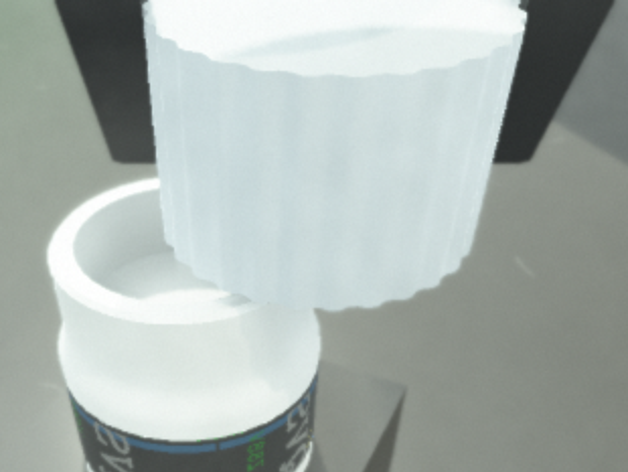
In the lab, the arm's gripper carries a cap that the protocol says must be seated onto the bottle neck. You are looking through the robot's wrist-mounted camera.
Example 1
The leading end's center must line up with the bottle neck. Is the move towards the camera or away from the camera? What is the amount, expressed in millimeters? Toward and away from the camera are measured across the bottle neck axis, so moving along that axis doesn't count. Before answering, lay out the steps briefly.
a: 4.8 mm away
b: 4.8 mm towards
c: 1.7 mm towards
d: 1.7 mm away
Leading end at [316, 219], bottle neck at [182, 238]
Gap along the axis ≈ 2.3 mm
Pushed straight on, it lands at [315, 232]
Its miss has a component of 5.5 px away from the camera
Scale that way ≈ 3.29 px/mm
Offset = 5.5 / 3.29 = 1.7 mm
Final answer: c
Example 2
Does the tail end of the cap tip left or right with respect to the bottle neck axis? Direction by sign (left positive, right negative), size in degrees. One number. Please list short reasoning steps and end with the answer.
Leading end at [316, 219]
30 mm back along its center line: [331, 6]
If it were straight, that would be at [331, 6]
The difference has a component of 1.0 px right
At about 7.66 px/mm, that's 1.0 / 7.66 = 0.1 mm
Its tail end leans asin(0.1 / 30) = 0° that way
Final answer: 0
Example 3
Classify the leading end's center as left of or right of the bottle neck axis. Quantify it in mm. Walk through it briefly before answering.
Leading end at [316, 219], bottle neck at [182, 238]
Gap along the axis ≈ 2.3 mm
Pushed straight on, it lands at [315, 232]
Its miss has a component of 133.5 px right
Scale that way ≈ 6.16 px/mm
Offset = 133.5 / 6.16 = 21.7 mm
Final answer: 21.7 mm right
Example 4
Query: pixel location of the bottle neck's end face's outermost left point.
[54, 239]
